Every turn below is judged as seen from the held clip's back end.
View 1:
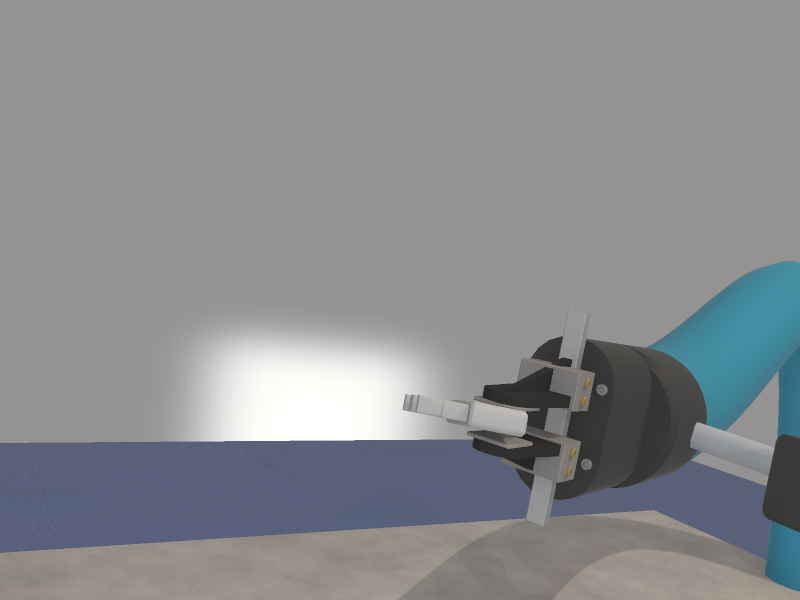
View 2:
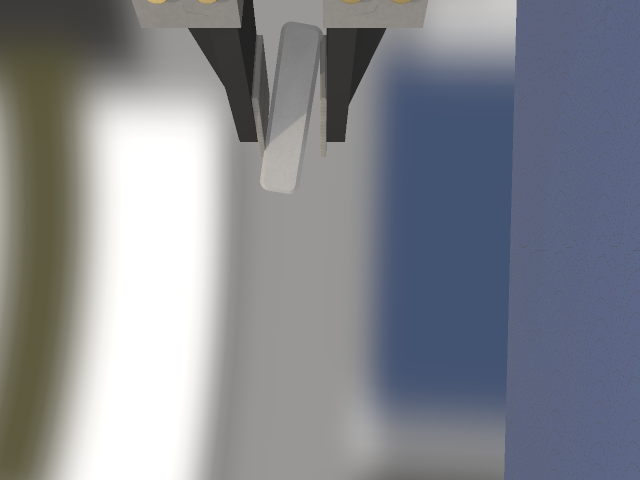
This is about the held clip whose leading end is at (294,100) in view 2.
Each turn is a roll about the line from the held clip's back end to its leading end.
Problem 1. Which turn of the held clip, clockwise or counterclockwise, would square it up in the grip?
Counterclockwise

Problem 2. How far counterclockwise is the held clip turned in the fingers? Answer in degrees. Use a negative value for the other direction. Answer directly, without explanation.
-10
